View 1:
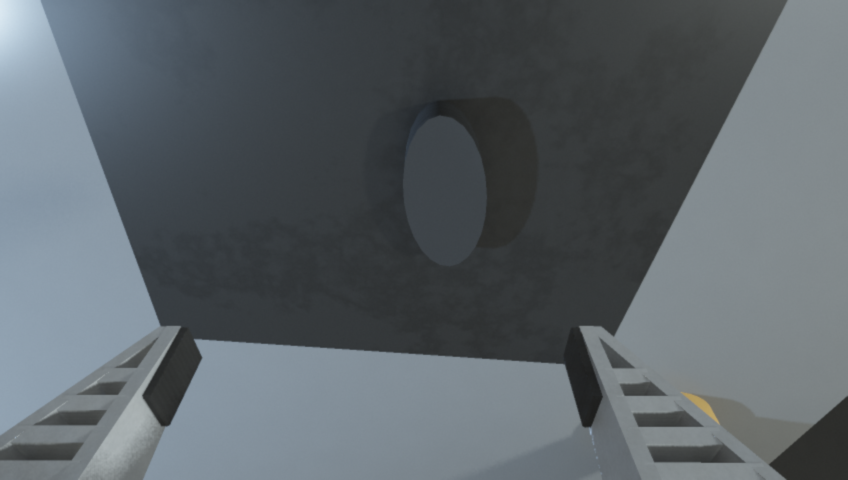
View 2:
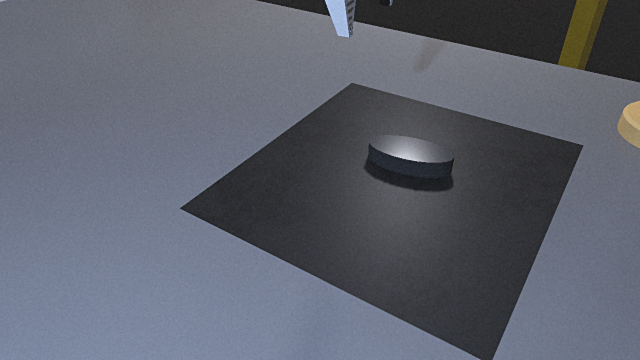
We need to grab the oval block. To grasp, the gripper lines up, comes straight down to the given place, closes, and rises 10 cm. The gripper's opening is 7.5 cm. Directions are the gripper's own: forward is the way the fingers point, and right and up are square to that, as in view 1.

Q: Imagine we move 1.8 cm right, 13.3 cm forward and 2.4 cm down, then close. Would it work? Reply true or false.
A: true

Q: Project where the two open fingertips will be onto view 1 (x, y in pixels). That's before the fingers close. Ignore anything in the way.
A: (366, 152) and (527, 151)

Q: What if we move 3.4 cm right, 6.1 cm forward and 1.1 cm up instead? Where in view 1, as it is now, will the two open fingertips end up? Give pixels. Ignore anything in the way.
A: (384, 153) and (641, 152)

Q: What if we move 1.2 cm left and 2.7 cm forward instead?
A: (193, 257) and (493, 256)
